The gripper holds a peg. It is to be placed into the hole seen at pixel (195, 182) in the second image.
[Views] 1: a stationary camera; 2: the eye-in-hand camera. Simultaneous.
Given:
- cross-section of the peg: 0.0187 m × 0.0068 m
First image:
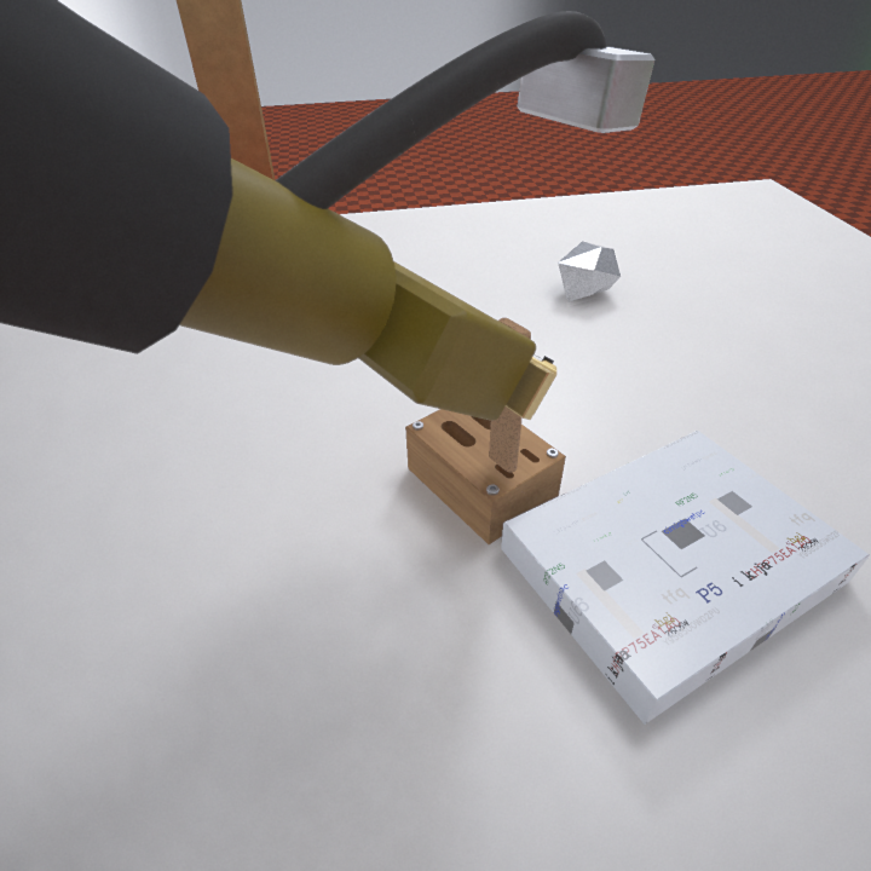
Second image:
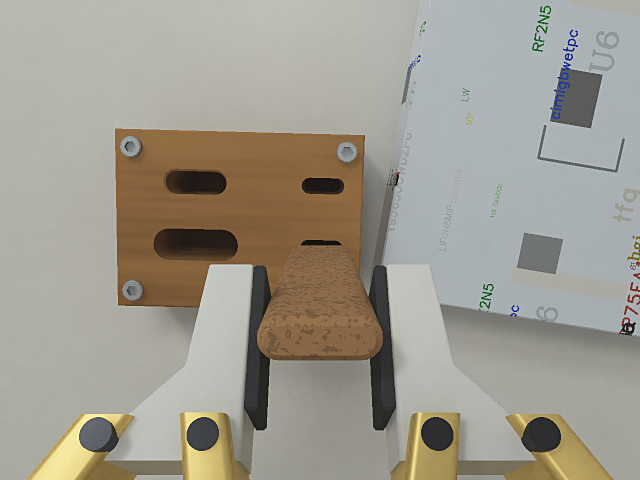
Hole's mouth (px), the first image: (483, 420)
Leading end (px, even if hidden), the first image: (502, 463)
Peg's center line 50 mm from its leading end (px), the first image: (508, 389)
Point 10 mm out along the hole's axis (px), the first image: (484, 407)
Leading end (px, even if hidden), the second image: (320, 255)
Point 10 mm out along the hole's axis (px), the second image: (187, 183)
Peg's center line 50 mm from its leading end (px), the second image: (320, 289)
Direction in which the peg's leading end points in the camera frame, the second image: [0.00, -0.11, 0.99]
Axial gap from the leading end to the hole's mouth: 6.6 mm
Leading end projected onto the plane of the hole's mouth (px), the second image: (320, 252)
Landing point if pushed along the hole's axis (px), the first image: (501, 471)
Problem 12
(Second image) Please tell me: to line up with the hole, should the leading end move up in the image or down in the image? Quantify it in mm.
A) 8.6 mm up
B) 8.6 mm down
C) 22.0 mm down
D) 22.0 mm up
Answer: D
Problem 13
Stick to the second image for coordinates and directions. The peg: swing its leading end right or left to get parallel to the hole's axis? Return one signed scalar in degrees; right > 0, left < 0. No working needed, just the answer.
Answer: 0
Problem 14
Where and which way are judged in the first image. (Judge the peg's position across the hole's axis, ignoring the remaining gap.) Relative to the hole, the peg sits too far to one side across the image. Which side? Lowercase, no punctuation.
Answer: right
